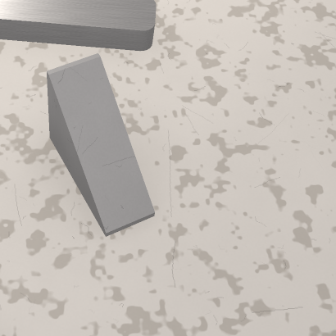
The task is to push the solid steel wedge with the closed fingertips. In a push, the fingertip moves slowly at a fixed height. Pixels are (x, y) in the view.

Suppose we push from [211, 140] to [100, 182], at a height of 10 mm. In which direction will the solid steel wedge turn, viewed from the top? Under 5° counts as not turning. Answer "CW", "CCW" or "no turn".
CW
